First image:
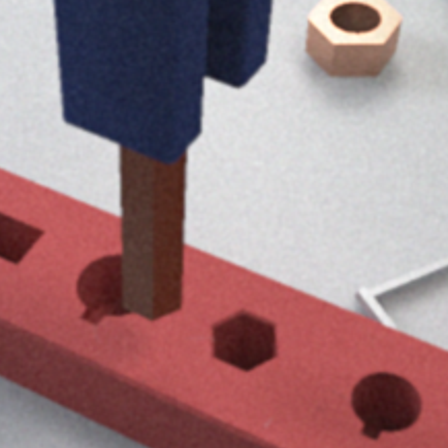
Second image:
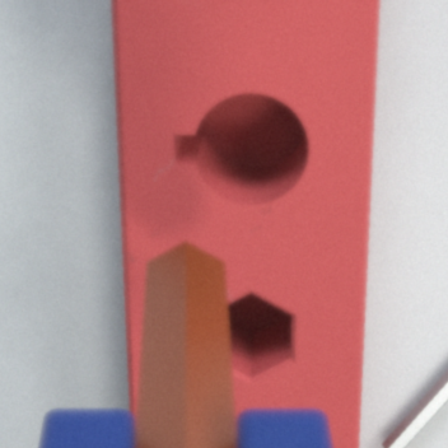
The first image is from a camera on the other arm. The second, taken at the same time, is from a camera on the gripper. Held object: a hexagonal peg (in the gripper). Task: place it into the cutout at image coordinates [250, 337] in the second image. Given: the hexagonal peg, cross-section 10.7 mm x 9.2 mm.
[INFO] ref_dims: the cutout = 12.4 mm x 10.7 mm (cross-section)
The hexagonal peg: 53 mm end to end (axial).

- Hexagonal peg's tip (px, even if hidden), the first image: (153, 298)
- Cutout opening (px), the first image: (245, 340)
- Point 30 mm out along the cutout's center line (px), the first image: (251, 221)
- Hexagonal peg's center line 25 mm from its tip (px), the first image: (153, 180)
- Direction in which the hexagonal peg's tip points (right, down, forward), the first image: [-0.03, 0.65, 0.76]
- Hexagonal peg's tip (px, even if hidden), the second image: (185, 281)
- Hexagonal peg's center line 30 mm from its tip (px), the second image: (185, 403)
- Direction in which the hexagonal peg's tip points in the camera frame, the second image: [0.00, -0.47, 0.88]
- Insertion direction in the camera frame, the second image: [0.08, -0.47, 0.88]
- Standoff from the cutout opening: 12 mm
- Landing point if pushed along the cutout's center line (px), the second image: (193, 243)
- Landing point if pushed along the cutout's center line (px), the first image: (156, 341)

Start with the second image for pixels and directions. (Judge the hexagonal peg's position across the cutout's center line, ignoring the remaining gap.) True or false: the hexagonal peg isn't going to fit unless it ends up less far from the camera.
False

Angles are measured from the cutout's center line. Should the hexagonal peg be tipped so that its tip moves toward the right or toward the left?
Its tip should move toward the right.

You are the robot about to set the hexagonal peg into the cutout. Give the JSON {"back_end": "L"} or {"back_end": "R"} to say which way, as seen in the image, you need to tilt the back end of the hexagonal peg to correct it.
{"back_end": "L"}
